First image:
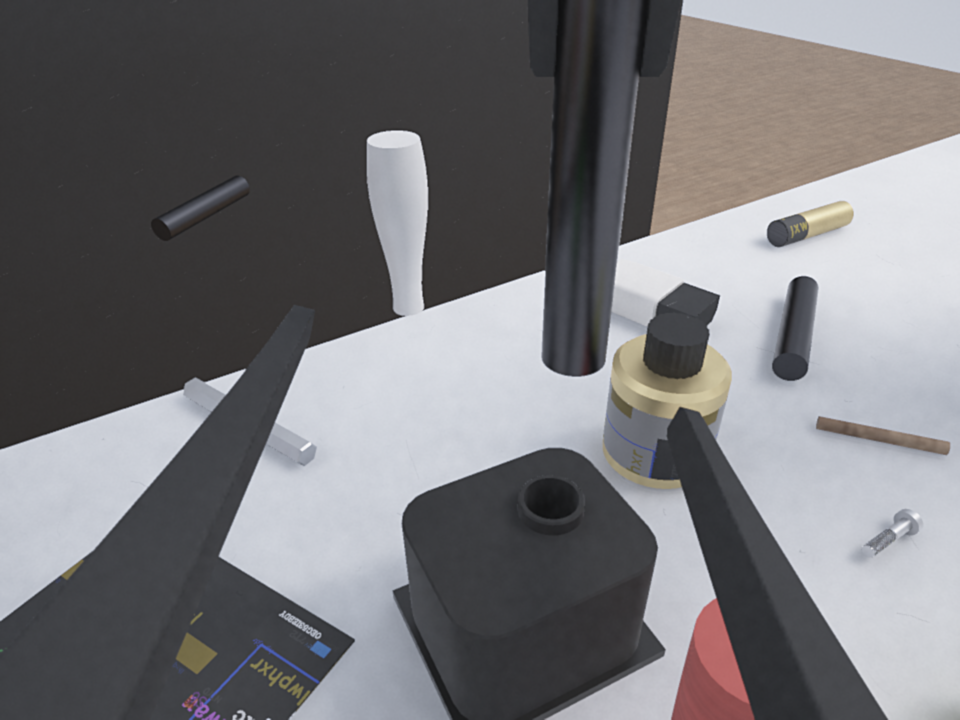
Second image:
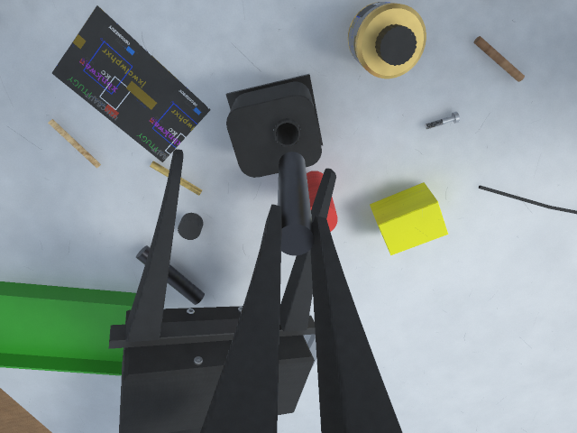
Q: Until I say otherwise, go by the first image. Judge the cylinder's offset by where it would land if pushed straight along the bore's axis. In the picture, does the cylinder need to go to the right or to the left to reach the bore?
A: It needs to go to the left.
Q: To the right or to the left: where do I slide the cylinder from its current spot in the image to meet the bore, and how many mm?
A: To the left, 2 mm
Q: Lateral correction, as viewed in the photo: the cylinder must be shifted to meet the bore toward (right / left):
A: Left
